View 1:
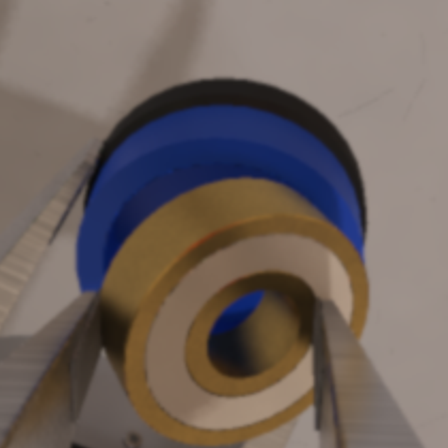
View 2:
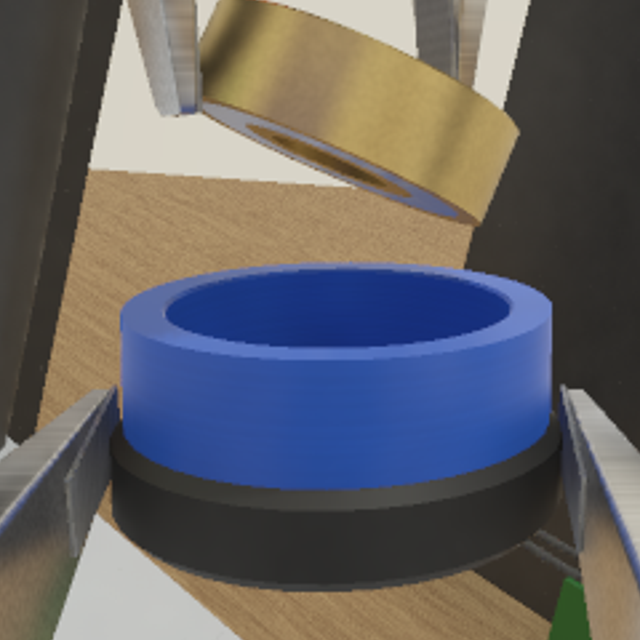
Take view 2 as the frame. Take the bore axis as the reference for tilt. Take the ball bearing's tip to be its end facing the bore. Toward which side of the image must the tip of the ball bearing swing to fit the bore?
Right
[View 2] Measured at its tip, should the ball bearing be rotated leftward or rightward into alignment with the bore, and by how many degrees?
Rightward, 23°
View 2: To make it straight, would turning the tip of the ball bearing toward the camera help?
No
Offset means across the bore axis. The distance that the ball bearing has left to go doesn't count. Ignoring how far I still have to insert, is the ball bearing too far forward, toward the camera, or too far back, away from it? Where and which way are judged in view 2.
It's too far back.
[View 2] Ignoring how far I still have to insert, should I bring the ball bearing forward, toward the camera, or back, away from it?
I should bring it forward.
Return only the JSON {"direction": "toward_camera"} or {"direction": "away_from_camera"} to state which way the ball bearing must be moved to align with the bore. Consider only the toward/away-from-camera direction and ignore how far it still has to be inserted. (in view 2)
{"direction": "toward_camera"}
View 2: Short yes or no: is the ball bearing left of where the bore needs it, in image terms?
Yes
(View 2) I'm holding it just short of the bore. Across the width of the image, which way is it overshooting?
To the left.
